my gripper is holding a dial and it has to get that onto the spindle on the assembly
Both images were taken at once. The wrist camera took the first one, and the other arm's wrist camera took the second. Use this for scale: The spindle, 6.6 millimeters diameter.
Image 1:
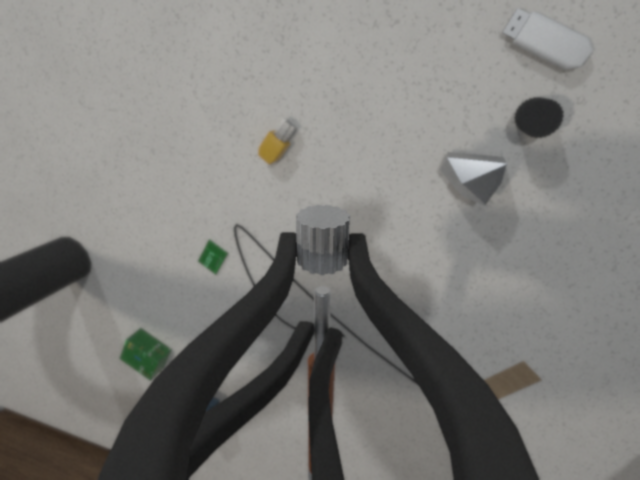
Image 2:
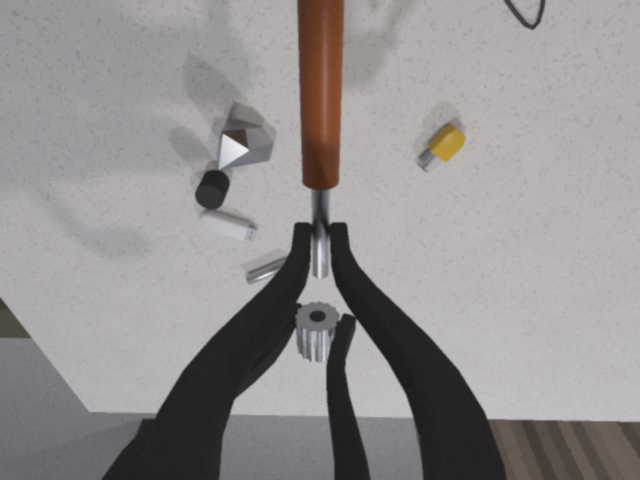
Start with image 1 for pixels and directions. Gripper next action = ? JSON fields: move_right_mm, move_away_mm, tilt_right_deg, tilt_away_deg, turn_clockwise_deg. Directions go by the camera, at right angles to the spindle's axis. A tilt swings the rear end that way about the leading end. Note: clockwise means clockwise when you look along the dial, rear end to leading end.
{"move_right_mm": 0.4, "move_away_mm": 5.2, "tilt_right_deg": 0, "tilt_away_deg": 0, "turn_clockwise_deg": 0}
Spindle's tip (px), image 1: (322, 290)
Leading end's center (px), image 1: (322, 260)
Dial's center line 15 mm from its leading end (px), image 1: (322, 222)
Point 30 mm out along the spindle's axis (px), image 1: (324, 221)
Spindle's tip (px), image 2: (320, 274)
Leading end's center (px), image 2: (317, 316)
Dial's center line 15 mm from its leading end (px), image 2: (317, 341)
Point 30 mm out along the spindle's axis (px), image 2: (320, 329)
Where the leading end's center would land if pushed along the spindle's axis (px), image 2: (317, 283)
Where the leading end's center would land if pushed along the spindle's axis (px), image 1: (321, 298)

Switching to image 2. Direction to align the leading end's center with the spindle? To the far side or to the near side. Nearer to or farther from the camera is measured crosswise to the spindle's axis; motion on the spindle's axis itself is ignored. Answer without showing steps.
Far side

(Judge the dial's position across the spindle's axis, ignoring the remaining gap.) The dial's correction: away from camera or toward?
Away from the camera.
